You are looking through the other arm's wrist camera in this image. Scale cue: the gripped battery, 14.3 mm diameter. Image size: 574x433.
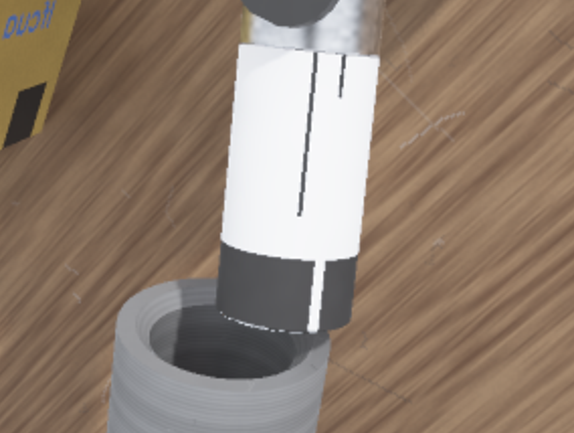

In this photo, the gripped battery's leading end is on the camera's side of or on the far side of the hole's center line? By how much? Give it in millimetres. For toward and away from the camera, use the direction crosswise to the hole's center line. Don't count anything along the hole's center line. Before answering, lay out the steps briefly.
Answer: Tip at (282, 314), hole at (224, 329)
Gap along the axis ≈ 3.3 mm
Pushed straight in, it lands at (278, 341)
Its miss has a component of 4.7 px towards the camera
Scale that way ≈ 4.83 px/mm
Offset = 4.7 / 4.83 = 1.0 mm
Final answer: 1.0 mm to the camera's side

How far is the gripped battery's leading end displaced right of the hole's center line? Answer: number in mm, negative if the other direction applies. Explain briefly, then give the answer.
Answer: Tip at (282, 314), hole at (224, 329)
Gap along the axis ≈ 3.3 mm
Pushed straight in, it lands at (278, 341)
Its miss has a component of 55.2 px right
Scale that way ≈ 9.4 px/mm
Offset = 55.2 / 9.4 = 5.9 mm
Final answer: 5.9

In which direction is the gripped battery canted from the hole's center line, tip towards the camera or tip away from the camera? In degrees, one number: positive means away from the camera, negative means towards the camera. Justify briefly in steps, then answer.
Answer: If it were straight, the gripped battery would be seen about 61° from end-on
It's seen about 75° from end-on
Its tail end leans 75 - 61 = 14° away from the camera, so its tip points towards the camera
Final answer: -14

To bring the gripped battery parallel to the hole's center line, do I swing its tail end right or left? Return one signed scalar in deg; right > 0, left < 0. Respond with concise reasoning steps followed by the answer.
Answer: Tip at (282, 314)
20 mm back along its center line: (301, 124)
If it were straight, that would be at (310, 135)
The difference has a component of 8.6 px left
At about 9.98 px/mm, that's 8.6 / 9.98 = 0.9 mm
Its tail end leans asin(0.9 / 20) = 3° that way, so its tip points right
Final answer: 3

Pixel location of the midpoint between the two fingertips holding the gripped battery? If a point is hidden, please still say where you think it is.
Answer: (286, 23)

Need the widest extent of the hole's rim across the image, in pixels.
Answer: 148

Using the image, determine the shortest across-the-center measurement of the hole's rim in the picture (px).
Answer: 76

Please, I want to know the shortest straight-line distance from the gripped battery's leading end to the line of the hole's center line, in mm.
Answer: 6.0
